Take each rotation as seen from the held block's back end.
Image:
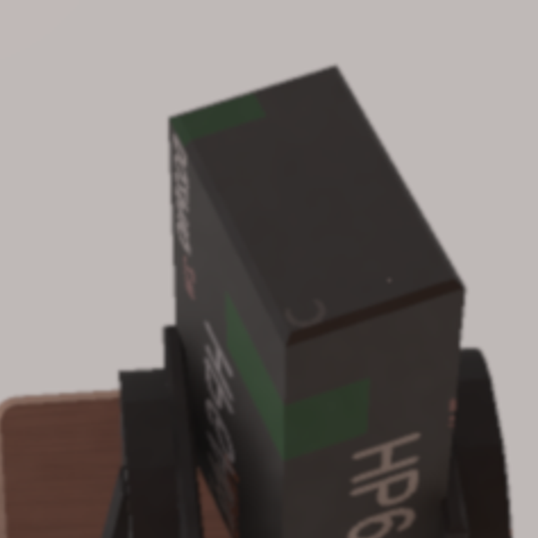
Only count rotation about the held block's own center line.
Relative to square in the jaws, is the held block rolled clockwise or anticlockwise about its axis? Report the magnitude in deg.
16.9° clockwise
